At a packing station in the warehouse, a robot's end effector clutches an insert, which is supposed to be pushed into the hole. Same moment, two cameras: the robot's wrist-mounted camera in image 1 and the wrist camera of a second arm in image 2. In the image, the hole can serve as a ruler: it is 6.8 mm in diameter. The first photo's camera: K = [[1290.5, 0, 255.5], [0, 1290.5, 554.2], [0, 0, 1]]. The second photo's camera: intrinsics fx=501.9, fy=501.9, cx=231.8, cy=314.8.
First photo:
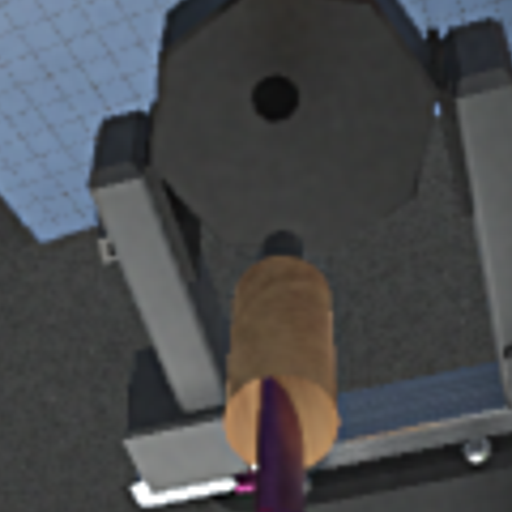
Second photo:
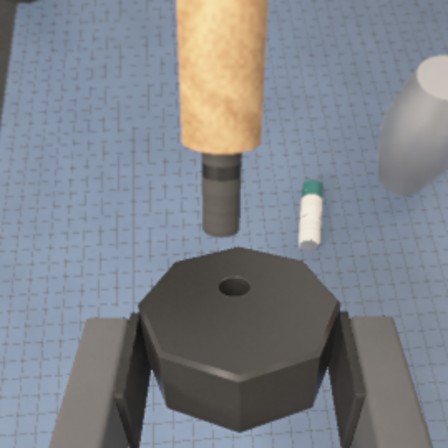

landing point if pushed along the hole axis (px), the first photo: (283,176)
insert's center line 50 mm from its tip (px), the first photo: (281,445)
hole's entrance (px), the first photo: (275,99)
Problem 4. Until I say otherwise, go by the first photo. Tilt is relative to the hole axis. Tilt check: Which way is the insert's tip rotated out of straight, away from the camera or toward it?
The tip is rotated 6.7° away from the camera.
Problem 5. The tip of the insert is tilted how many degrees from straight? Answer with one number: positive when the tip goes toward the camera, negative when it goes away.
-6.7°
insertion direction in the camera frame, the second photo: [0.01, 0.75, 0.66]
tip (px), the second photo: (221,229)
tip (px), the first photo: (282,252)
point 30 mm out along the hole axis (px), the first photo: (273,201)
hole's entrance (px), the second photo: (234,286)
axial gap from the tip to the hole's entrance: 22 mm
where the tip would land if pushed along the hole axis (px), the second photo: (224,322)
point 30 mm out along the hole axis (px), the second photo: (232,156)
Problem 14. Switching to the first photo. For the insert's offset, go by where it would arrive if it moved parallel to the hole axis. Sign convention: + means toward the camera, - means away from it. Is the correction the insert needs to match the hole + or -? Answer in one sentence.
The correction is +.
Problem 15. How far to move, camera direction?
12 mm toward the camera.
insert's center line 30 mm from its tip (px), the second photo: (222,35)
